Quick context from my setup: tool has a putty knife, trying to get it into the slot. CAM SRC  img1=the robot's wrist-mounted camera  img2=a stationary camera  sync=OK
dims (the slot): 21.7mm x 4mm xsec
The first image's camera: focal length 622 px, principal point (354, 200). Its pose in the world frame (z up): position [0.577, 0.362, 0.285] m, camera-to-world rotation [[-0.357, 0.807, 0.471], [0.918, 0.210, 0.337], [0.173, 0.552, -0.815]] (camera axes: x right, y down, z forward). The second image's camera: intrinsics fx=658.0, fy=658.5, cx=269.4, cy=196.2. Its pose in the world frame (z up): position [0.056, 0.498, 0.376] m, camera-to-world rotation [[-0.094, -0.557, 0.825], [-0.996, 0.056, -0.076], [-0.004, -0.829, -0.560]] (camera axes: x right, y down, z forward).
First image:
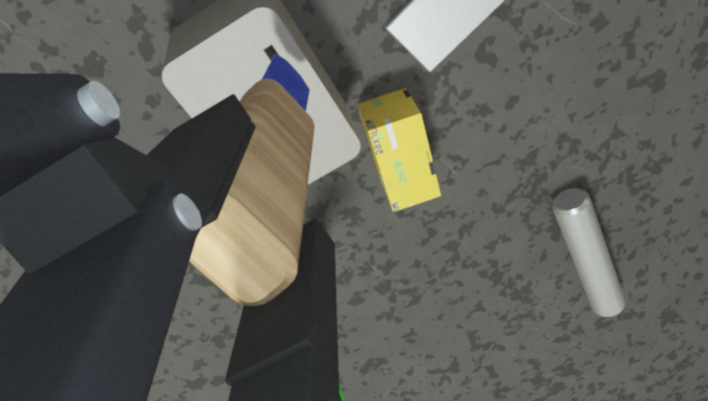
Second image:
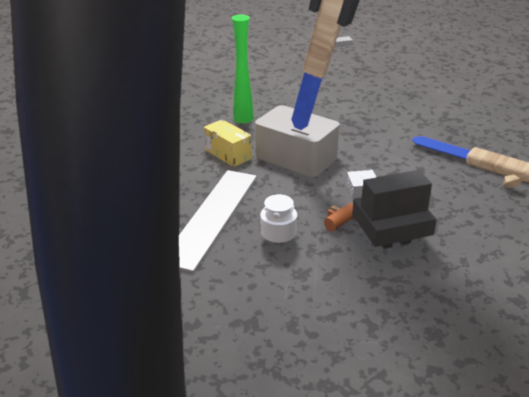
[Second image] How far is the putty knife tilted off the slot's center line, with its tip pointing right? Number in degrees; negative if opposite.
-13
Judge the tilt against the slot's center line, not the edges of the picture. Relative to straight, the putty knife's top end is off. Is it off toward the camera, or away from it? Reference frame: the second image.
toward
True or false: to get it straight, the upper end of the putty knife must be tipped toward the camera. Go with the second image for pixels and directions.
False
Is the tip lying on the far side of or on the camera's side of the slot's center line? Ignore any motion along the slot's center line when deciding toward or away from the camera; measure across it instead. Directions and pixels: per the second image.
camera's side
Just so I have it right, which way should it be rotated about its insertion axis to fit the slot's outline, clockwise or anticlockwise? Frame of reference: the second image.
Clockwise
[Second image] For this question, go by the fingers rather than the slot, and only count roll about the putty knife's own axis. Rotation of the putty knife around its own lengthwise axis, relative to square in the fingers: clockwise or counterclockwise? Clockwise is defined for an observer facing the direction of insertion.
counterclockwise
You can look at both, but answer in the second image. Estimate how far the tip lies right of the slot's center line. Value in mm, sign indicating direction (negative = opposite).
-2
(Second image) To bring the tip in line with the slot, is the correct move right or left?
right
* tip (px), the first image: (293, 68)
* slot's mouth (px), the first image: (282, 68)
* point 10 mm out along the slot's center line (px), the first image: (284, 78)
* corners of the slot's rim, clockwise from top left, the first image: (263, 50), (271, 44), (300, 87), (292, 91)
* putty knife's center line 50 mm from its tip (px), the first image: (283, 100)
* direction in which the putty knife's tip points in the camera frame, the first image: [-0.02, -0.40, 0.92]
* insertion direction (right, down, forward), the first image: [-0.17, -0.55, 0.82]
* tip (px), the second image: (297, 128)
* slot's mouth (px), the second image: (299, 132)
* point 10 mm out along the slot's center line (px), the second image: (300, 123)
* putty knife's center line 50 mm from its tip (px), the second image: (309, 88)
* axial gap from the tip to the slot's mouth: 6 mm
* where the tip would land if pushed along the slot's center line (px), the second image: (297, 133)
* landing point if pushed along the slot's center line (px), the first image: (292, 63)
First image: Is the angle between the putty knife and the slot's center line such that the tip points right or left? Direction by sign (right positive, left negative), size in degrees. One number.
7
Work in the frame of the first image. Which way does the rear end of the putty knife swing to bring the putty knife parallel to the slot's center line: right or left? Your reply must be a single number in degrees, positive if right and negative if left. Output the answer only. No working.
7
